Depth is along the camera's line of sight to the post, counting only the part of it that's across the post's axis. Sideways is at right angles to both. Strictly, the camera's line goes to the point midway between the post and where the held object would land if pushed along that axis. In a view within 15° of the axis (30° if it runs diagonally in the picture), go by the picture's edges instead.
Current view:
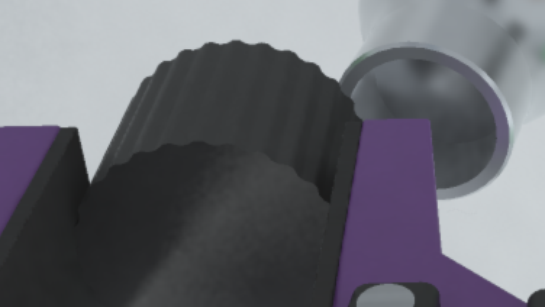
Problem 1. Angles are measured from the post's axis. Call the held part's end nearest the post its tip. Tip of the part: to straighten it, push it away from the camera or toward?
Toward
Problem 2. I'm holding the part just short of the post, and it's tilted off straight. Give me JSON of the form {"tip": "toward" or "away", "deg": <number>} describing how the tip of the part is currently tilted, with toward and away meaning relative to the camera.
{"tip": "away", "deg": 7}
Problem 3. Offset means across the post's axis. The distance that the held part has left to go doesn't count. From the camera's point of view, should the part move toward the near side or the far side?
Toward the near side.
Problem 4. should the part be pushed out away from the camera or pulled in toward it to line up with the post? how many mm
pulled in toward the camera, 11.0 mm
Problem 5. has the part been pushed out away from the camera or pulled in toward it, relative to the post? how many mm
pushed out away from the camera, 11.0 mm
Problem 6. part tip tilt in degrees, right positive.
-11
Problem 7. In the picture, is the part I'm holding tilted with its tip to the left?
Yes
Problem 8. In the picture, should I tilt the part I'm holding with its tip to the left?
No
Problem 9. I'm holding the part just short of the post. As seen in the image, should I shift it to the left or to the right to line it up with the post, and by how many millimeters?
To the right, 15.6 mm
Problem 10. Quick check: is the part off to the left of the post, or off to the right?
It's off to the left.
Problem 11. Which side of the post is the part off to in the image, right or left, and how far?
Left, 15.6 mm
